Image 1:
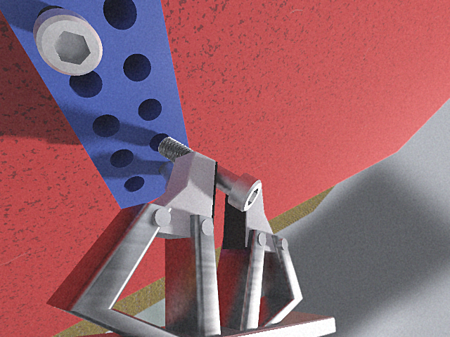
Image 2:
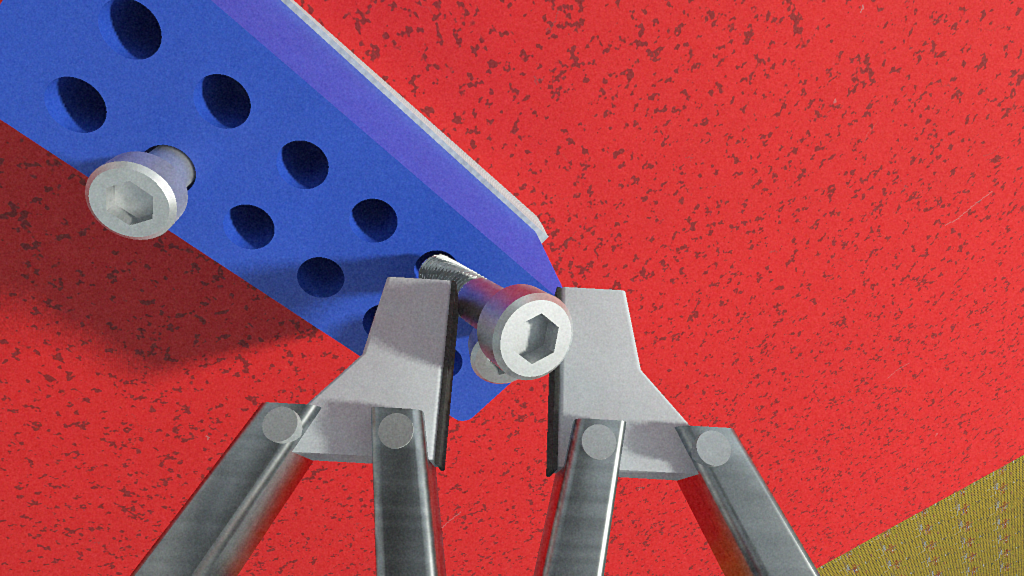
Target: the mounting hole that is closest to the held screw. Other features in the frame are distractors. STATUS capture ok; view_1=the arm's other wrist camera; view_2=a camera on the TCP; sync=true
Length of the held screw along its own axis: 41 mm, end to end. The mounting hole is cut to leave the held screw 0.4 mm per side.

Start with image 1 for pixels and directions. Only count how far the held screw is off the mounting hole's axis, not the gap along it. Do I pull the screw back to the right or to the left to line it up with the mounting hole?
left
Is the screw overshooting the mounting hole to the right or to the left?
right
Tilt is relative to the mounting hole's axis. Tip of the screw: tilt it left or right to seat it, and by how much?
Right by 19°
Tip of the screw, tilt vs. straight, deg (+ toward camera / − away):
9°
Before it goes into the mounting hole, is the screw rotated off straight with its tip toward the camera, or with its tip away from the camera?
It's rotated with its tip toward the camera.
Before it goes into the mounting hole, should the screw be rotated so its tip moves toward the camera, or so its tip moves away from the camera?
It should be rotated so its tip moves away from the camera.
